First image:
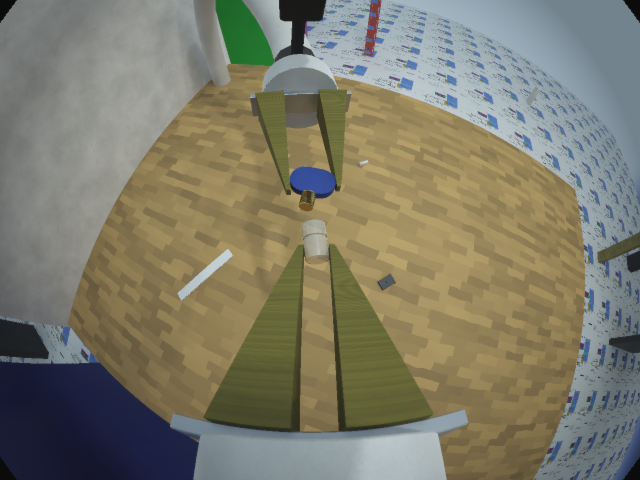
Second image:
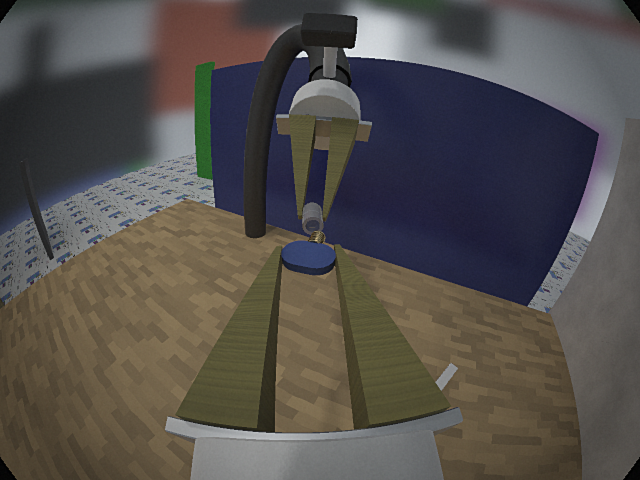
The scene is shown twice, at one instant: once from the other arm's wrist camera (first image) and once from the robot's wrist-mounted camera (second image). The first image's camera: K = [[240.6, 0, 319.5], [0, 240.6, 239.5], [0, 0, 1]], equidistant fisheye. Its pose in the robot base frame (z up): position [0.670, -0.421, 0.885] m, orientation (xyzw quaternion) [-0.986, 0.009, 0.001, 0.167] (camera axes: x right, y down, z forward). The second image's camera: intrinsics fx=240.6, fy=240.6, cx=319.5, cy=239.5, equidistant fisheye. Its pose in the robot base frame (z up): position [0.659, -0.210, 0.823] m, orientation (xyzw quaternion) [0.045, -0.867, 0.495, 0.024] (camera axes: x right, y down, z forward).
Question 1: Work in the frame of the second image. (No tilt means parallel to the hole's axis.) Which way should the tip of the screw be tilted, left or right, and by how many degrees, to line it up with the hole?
Left, 19 degrees

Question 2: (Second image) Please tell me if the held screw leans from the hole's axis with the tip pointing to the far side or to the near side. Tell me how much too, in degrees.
Near side, 1°
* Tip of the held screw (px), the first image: [305, 207]
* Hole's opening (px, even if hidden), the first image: [313, 225]
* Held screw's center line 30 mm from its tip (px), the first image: [314, 174]
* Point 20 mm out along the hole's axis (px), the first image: [309, 198]
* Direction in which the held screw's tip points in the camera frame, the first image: [-0.19, 0.88, -0.43]
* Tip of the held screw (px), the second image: [318, 236]
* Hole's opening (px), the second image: [312, 226]
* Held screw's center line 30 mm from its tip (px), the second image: [304, 265]
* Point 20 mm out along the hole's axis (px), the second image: [313, 242]
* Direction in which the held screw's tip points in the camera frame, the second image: [0.27, -0.57, 0.77]
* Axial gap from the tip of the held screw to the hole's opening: 13.4 mm
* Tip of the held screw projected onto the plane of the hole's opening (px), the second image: [317, 225]
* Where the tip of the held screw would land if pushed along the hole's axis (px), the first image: [307, 225]
